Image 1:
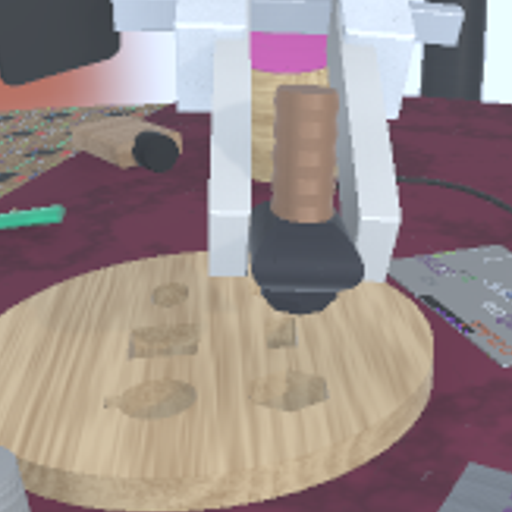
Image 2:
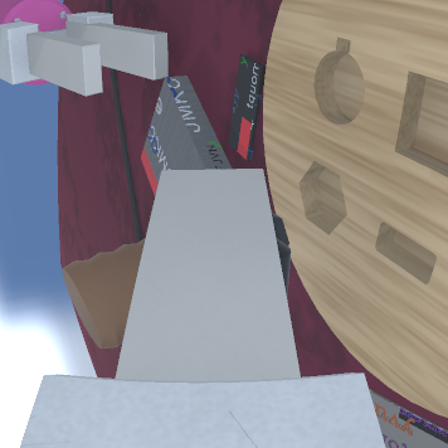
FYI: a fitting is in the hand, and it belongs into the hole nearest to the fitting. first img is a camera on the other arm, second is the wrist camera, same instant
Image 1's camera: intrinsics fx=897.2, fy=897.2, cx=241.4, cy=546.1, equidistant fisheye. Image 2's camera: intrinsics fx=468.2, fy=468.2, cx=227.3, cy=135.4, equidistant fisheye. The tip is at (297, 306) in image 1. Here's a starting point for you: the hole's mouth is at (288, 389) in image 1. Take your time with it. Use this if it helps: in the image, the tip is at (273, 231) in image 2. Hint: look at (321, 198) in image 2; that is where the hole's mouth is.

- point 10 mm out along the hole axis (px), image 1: (287, 355)
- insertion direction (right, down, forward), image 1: [0.06, 0.77, 0.64]
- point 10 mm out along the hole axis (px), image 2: (295, 204)
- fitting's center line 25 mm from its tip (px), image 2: (193, 264)
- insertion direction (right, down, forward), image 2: [0.87, -0.11, 0.48]
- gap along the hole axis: 21.0 mm
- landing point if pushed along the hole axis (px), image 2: (331, 215)
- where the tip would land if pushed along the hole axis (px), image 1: (299, 379)
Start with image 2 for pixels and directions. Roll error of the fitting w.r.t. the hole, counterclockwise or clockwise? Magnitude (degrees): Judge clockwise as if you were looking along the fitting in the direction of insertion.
0°
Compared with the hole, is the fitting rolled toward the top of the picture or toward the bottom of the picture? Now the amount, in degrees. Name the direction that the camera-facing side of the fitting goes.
0°
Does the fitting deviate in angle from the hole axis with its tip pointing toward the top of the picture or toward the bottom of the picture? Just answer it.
up
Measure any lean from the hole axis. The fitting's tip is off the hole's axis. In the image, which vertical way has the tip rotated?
Up
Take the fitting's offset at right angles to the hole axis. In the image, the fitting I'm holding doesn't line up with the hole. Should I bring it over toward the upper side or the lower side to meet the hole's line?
upper
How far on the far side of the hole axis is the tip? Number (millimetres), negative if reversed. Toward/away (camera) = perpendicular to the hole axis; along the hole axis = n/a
-2.3
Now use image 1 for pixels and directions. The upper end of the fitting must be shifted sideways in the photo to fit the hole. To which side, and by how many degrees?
Left, 5°
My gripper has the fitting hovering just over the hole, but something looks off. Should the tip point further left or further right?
Further right.
